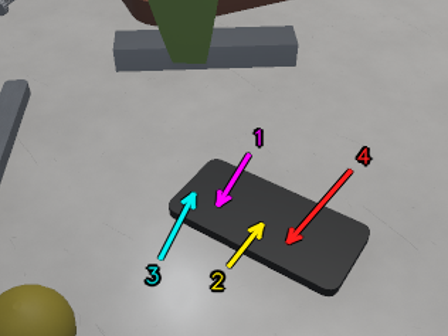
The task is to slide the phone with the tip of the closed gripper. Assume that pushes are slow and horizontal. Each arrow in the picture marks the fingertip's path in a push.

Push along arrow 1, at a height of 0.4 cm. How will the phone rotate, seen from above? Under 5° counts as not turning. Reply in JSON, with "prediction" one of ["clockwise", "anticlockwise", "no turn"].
{"prediction": "anticlockwise"}
